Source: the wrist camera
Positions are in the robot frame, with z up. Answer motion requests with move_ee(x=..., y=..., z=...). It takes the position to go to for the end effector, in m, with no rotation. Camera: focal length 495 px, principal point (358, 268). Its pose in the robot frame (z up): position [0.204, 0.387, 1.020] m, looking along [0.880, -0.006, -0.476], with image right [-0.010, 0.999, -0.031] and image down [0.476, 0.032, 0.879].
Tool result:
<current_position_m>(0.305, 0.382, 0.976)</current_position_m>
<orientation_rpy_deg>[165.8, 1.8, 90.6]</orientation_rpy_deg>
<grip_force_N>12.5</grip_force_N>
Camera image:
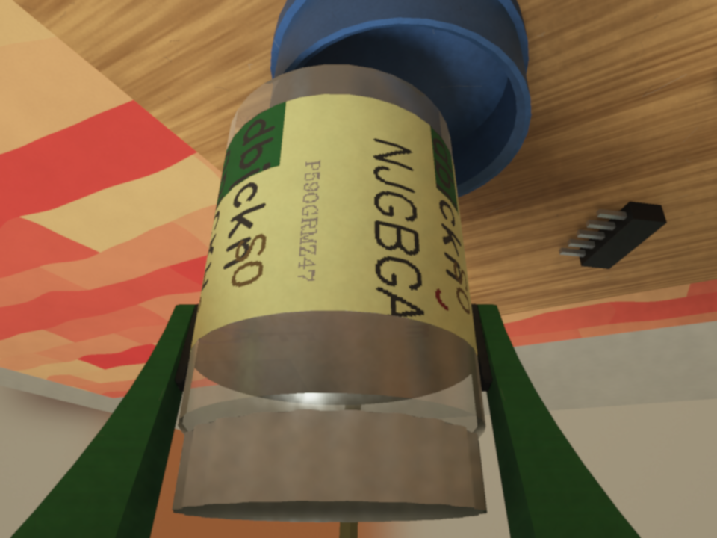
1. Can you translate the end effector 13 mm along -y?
move_ee(x=0.305, y=0.369, z=0.976)

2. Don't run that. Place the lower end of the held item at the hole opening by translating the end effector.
move_ee(x=0.308, y=0.398, z=0.967)
